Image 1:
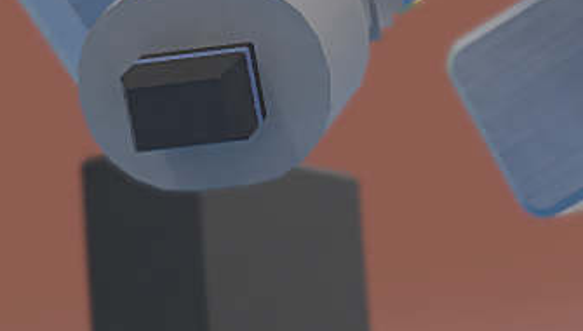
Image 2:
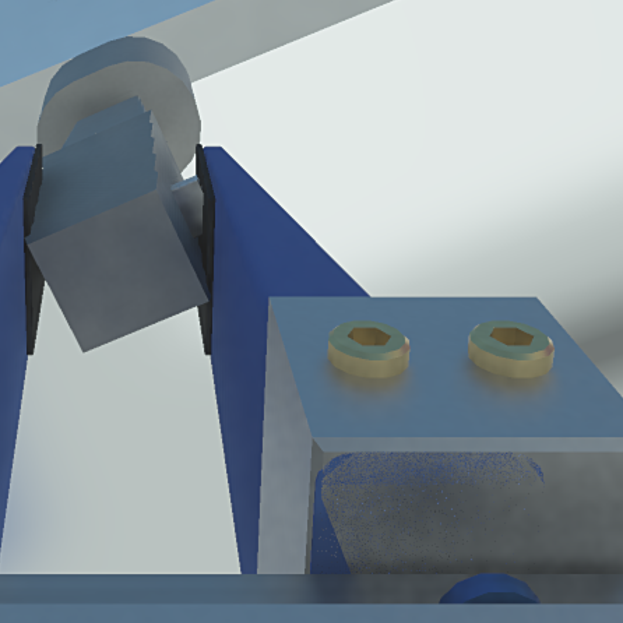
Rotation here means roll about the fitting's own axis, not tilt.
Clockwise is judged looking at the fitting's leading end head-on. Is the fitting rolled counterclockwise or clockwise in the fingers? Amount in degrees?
Clockwise, 24 deg

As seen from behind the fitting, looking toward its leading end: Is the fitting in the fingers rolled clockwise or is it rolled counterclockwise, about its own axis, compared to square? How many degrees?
Counterclockwise, 24 deg
